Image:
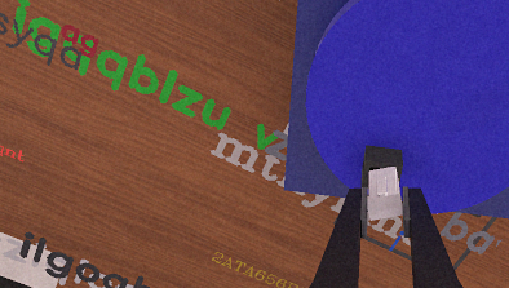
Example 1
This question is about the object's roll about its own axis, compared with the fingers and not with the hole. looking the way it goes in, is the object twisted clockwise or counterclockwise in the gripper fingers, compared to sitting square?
counterclockwise
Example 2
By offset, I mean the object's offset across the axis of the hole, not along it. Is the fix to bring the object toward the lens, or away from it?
Away from the lens, 7 mm.
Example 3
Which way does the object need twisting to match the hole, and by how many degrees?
Clockwise, 19.9°
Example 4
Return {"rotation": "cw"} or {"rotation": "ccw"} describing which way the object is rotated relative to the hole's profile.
{"rotation": "ccw"}
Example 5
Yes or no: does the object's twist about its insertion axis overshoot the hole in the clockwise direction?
No
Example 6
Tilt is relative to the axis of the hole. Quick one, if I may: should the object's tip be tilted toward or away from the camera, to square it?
Toward
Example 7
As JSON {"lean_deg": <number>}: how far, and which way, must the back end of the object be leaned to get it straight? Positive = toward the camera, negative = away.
{"lean_deg": -3.2}
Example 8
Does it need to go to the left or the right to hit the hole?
left
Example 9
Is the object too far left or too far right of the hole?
right
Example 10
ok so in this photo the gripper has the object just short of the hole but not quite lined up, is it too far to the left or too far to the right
too far to the right
